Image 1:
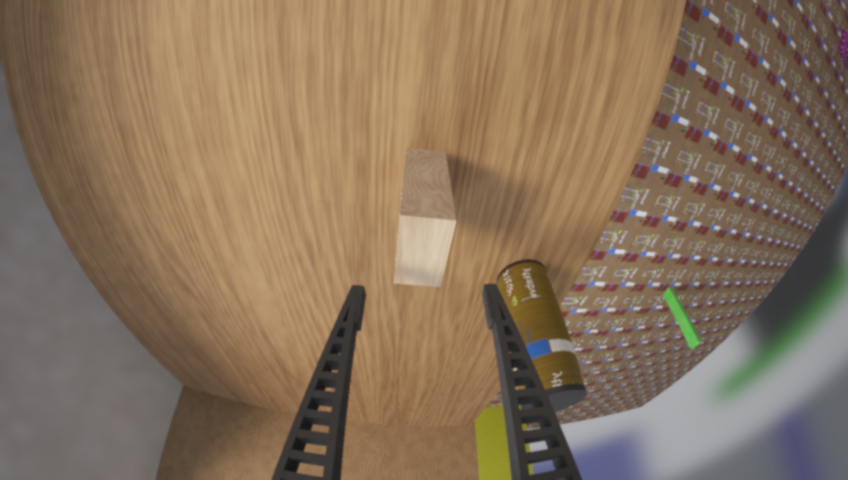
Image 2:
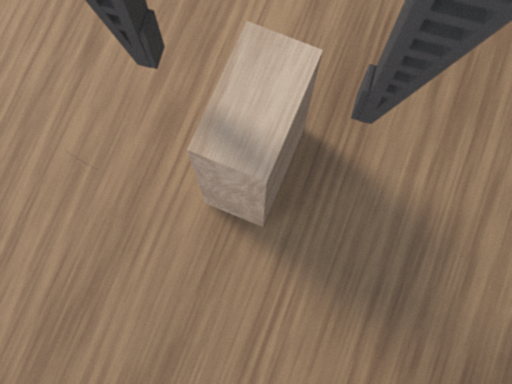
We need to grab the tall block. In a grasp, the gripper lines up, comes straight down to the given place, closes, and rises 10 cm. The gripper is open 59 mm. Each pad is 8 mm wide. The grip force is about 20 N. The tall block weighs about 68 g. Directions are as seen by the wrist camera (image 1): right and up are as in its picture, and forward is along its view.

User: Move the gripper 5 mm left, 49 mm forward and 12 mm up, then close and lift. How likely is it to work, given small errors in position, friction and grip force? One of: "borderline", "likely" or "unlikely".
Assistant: borderline

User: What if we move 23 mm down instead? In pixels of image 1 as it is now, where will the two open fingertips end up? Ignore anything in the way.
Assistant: [366, 334] and [481, 333]

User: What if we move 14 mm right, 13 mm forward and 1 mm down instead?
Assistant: [396, 288] and [503, 286]

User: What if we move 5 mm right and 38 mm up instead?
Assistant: [375, 213] and [493, 212]

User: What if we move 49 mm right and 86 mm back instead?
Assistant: [508, 349] and [687, 322]

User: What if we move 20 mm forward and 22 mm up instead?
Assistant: [372, 244] and [476, 243]

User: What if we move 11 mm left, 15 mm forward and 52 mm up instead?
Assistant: [350, 191] and [457, 189]

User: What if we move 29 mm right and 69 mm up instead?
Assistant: [424, 152] and [535, 155]
